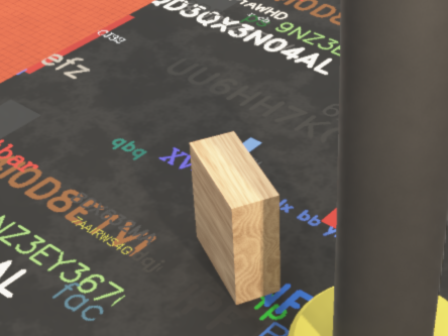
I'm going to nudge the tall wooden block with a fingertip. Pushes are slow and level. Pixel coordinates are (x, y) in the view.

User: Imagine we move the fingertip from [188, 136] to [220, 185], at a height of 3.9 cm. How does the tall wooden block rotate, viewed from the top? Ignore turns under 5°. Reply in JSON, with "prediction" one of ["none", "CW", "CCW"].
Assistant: {"prediction": "none"}
